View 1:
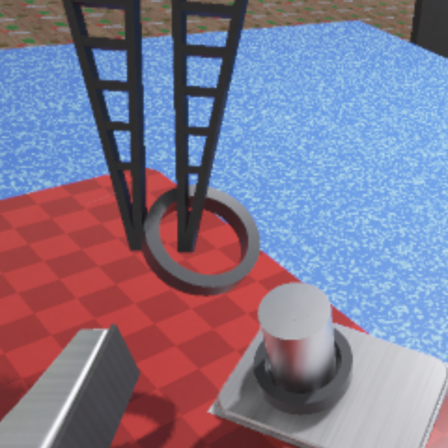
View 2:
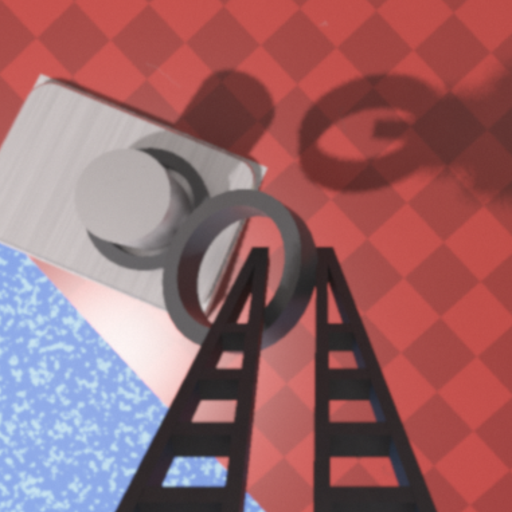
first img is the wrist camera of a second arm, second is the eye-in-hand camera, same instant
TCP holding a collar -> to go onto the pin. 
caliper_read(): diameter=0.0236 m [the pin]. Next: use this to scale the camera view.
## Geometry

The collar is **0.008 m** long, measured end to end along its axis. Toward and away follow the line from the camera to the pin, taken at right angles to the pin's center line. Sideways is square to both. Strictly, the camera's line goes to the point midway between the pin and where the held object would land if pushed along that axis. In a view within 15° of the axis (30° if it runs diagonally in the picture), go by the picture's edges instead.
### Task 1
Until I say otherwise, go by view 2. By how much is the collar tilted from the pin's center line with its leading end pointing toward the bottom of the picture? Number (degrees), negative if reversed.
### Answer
12

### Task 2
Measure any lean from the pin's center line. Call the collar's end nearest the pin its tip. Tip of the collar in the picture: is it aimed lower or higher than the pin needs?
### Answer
lower

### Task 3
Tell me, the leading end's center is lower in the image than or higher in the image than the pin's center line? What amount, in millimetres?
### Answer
Lower, 19.6 mm

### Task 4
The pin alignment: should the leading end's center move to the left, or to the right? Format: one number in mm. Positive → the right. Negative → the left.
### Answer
-32.1

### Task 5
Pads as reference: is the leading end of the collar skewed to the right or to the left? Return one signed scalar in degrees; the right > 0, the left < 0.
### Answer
25

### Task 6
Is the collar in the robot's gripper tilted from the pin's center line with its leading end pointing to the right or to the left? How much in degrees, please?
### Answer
Right, 28°

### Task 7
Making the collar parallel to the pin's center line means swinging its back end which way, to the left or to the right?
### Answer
Right

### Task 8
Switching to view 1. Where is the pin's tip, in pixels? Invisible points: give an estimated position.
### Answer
(294, 310)

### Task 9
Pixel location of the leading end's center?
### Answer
(199, 245)

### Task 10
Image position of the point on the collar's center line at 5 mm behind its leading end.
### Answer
(202, 239)

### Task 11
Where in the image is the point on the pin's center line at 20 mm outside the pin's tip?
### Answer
(287, 270)

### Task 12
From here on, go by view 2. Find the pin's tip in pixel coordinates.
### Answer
(122, 194)

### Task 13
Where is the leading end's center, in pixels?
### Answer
(248, 274)

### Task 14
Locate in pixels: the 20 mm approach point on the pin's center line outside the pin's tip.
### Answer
(101, 183)

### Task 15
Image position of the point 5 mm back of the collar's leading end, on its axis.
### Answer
(237, 269)

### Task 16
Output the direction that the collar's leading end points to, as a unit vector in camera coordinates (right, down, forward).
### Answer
[0.43, 0.39, 0.82]

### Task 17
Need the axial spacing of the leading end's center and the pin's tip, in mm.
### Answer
9.4 mm

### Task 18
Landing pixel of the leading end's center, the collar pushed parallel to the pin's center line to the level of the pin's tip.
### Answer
(250, 274)

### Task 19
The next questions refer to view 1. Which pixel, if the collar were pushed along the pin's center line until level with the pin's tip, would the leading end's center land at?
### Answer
(205, 264)

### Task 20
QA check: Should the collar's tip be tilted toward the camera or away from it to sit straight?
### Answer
The tip should be tilted 22° toward the camera.

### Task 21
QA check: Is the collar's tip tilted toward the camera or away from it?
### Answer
The tip is tilted 22° away from the camera.
